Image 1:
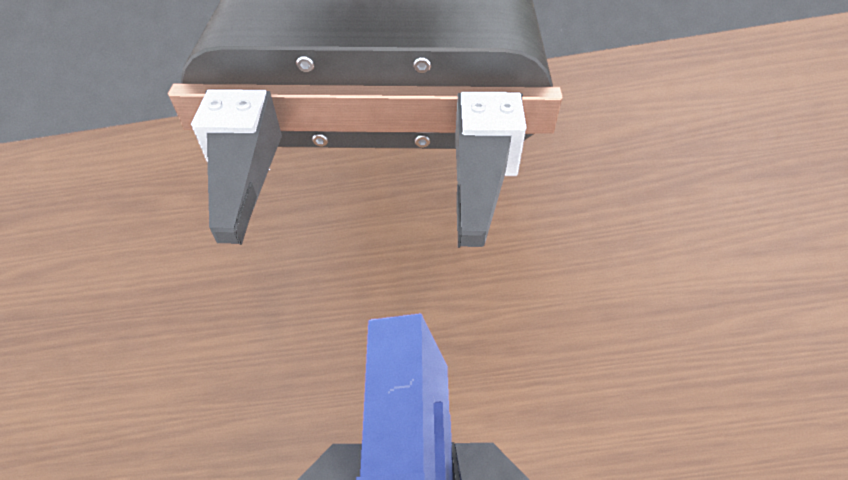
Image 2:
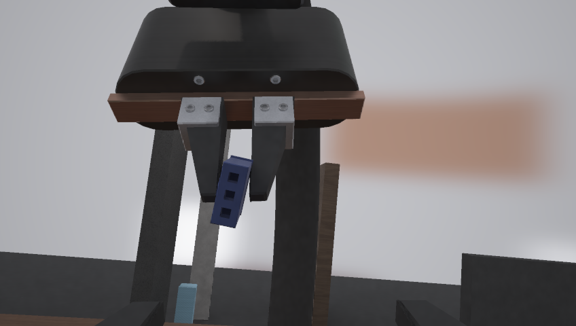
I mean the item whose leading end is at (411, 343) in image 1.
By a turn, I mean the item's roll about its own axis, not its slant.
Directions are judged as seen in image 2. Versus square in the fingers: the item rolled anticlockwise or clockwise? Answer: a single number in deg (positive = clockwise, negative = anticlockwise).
14

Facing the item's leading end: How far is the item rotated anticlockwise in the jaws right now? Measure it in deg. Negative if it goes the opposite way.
-14

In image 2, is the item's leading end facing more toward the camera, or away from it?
toward
